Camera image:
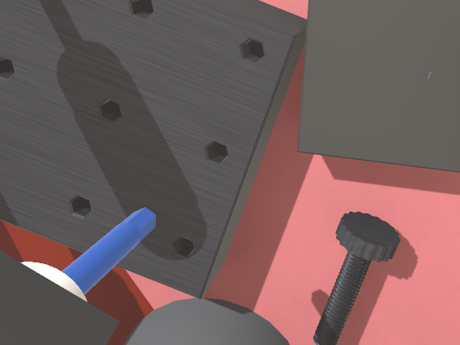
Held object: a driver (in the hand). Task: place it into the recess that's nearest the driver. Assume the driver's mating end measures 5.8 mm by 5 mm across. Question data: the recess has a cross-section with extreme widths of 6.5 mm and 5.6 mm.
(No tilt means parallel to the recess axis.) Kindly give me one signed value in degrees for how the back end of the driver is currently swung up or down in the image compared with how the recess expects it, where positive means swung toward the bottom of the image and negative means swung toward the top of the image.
-4°

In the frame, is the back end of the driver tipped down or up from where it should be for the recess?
up

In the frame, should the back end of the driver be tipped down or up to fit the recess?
down

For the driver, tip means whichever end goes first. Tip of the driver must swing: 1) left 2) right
2

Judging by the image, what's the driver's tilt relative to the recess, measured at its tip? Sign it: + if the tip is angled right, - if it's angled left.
-2°

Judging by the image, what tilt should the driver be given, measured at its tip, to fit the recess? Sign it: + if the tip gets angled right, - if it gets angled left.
2°

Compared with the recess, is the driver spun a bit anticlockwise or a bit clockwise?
clockwise

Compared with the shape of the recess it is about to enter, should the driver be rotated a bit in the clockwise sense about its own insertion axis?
No

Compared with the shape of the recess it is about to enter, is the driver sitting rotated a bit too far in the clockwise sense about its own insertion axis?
Yes

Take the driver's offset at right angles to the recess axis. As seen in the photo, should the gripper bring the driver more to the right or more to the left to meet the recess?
It should bring it more to the right.

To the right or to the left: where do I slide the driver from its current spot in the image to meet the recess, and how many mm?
To the right, 3 mm

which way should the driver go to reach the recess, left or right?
right

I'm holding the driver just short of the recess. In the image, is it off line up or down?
down

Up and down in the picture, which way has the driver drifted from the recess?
Down

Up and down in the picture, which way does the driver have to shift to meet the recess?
Up
